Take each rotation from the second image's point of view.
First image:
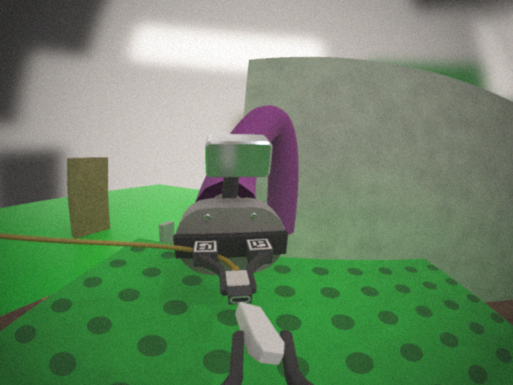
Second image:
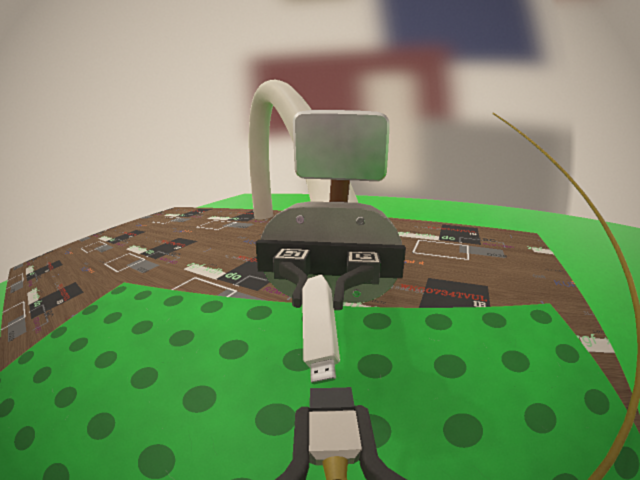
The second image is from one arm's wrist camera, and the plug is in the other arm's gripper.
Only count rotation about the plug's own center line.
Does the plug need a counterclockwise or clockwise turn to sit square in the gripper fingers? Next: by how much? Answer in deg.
Clockwise, 19 deg

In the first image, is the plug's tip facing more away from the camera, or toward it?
Away
